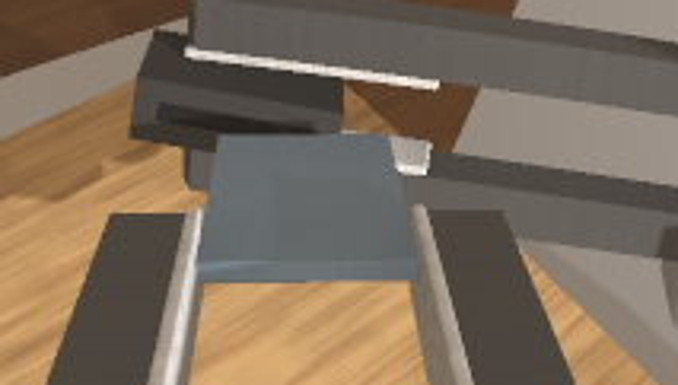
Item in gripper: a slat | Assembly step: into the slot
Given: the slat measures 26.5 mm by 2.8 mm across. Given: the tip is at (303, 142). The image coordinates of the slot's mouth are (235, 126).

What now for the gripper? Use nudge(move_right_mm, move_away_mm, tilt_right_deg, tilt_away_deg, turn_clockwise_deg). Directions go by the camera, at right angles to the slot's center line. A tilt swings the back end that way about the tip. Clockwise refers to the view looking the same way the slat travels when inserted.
nudge(-11.3, 3.9, -1, 6, 11)
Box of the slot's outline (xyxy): [154, 103, 316, 149]
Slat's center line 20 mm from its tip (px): (305, 190)
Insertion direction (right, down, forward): [0.05, -0.48, 0.87]
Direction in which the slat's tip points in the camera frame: [0.03, -0.38, 0.92]
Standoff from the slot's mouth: 12.0 mm
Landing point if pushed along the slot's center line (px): (304, 111)
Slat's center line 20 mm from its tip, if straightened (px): (302, 204)
